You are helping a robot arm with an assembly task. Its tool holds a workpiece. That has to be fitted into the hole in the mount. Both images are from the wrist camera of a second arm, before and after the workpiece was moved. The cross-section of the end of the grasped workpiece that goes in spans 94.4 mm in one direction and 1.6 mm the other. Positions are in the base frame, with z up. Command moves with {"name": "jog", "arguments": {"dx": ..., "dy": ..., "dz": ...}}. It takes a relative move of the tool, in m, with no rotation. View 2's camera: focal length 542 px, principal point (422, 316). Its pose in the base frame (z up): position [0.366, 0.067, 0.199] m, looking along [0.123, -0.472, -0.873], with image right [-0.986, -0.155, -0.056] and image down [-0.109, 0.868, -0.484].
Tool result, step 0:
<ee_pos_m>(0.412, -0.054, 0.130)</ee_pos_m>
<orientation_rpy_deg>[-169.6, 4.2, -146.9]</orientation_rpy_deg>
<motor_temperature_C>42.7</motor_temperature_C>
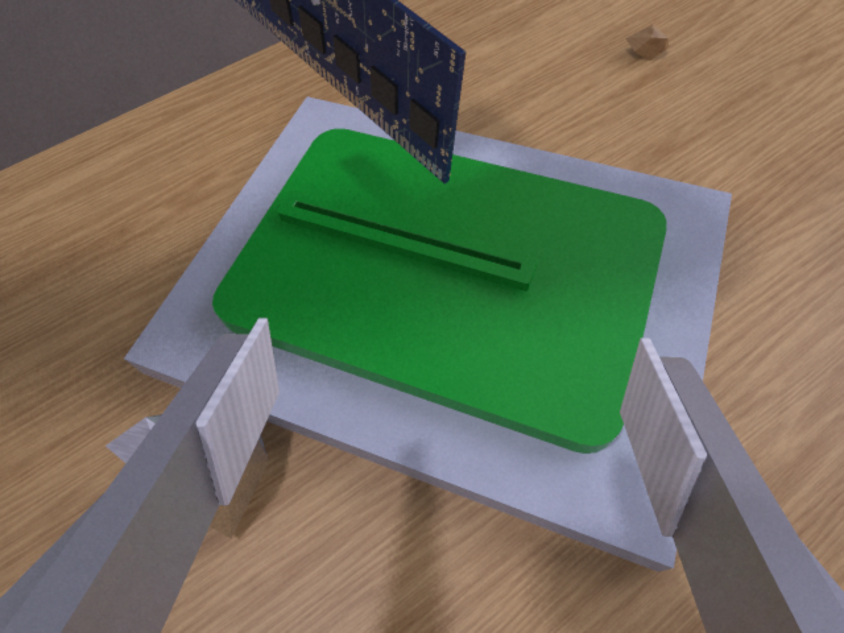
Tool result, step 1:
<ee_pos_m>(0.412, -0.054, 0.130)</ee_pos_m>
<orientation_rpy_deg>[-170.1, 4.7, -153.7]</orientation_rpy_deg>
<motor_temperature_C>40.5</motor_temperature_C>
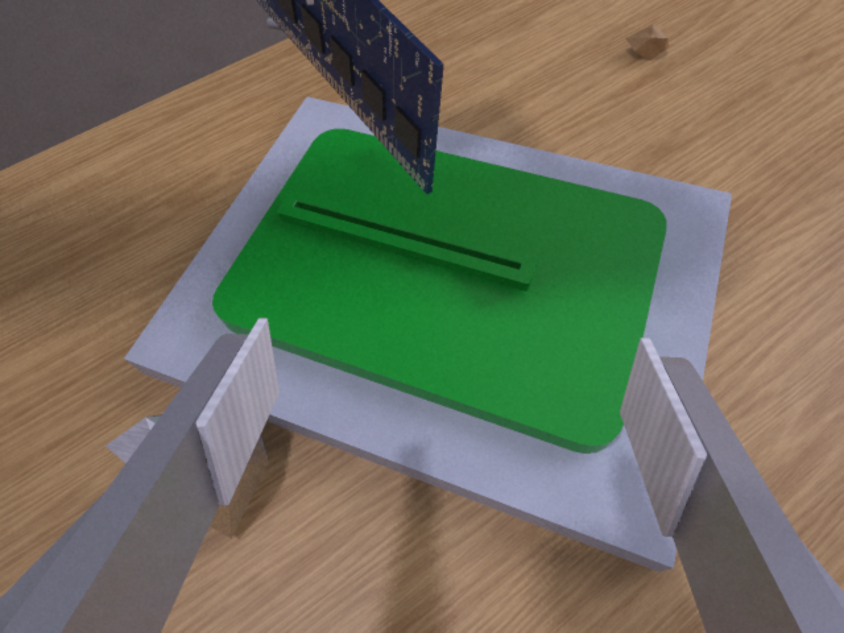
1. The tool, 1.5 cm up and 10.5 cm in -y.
{"name": "jog", "arguments": {"dx": 0.000, "dy": -0.105, "dz": 0.015}}
